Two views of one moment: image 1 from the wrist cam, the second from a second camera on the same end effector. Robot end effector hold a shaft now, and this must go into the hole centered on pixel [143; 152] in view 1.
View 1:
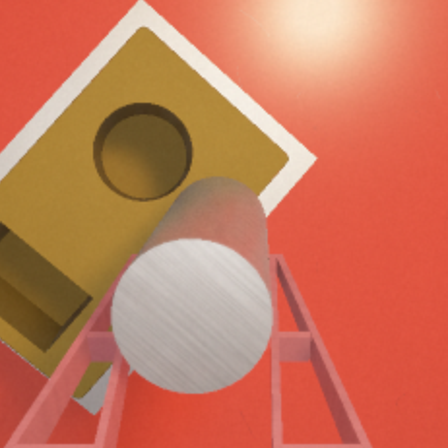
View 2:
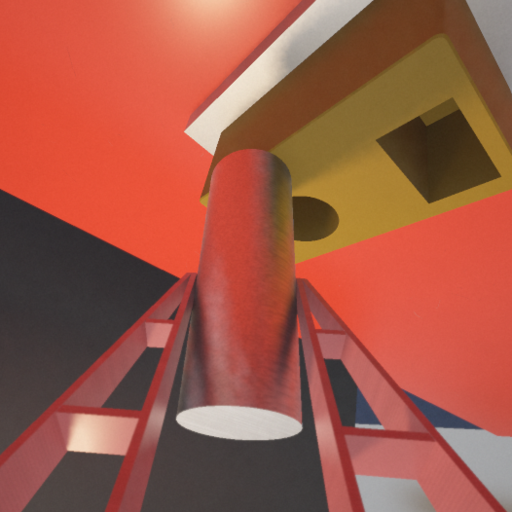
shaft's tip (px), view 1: (217,225)
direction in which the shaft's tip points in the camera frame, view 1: [0.00, -0.17, 0.98]
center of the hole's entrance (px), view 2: (302,220)
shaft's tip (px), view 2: (250,184)
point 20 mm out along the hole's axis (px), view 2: (295,259)
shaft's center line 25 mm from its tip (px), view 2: (248,233)
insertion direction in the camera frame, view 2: [0.22, -0.88, 0.43]
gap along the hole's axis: 4.8 mm
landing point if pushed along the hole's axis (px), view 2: (253,174)
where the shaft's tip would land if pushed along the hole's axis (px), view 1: (216,224)
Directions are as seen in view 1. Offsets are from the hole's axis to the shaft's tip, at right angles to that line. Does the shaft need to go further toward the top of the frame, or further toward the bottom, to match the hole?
Further toward the top
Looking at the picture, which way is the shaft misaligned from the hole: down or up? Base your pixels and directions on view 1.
Down
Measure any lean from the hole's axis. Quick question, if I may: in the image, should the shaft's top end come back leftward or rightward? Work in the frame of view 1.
It should come back 8° rightward.
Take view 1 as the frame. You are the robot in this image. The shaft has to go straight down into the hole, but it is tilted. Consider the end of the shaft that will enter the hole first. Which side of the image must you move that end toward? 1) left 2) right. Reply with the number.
1
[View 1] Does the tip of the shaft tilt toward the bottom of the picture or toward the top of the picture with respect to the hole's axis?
up
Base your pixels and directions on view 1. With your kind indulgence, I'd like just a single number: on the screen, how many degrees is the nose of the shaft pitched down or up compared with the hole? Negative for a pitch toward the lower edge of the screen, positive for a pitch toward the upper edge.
+8°
